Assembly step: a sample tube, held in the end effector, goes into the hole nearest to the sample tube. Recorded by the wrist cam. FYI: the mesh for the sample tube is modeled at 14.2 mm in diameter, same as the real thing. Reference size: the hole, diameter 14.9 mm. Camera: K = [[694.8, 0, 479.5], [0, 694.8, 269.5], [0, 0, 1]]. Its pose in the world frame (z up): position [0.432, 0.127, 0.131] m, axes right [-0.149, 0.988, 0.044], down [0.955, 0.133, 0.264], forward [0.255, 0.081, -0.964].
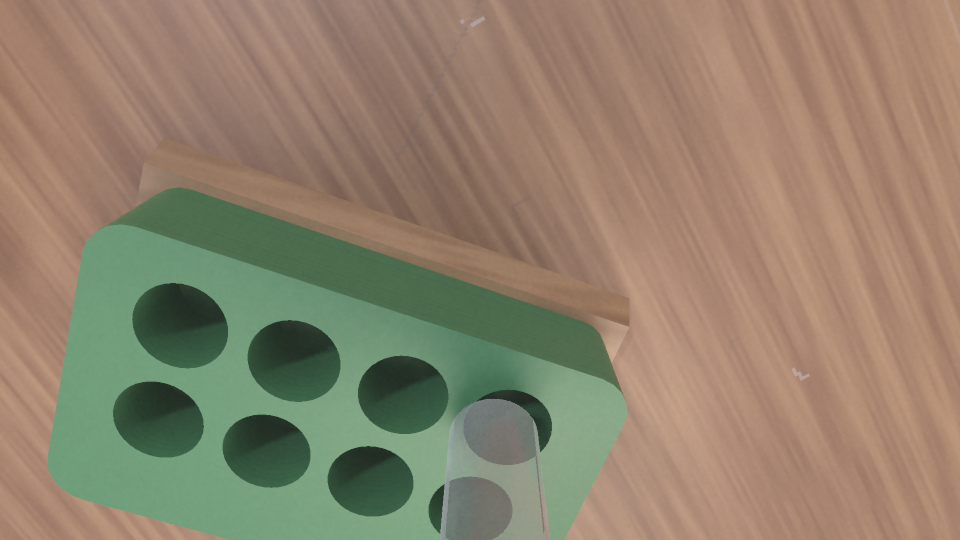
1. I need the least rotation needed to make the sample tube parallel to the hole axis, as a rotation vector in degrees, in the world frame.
[-1, 0, 0]

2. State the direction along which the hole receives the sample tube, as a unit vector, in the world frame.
[-0.11, 0.02, -0.99]

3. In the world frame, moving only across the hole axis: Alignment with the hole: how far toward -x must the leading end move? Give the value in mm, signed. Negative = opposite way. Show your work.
Move to the right ≈ 2.4 mm, along [-0.21, 0.98, 0.04]
Move away from the viewer ≈ 1.8 mm, along [0.97, 0.21, -0.10]
x: 2.4 × -0.21 + 1.8 × 0.97 = 1.2 mm
=> -1.2

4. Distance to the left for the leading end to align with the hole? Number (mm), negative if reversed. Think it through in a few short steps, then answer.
Leading end at [493, 433], hole at [507, 428]
Gap along the axis ≈ 3.9 mm
Pushed straight in, it lands at [492, 419]
Its miss has a component of 14.3 px to the left
Scale that way ≈ 5.98 px/mm
Offset = 14.3 / 5.98 = 2.4 mm
=> -2.4

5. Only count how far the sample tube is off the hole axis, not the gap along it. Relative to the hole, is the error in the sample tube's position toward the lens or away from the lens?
Toward the lens

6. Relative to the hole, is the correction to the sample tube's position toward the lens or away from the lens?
Away from the lens
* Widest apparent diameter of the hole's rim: 89 px
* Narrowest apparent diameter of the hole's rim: 75 px
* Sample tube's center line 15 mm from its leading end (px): [494, 495]
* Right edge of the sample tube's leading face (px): [533, 431]
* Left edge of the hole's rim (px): [463, 430]
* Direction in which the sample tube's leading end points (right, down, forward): [0.01, -0.36, 0.93]
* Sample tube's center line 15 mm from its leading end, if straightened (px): [495, 495]
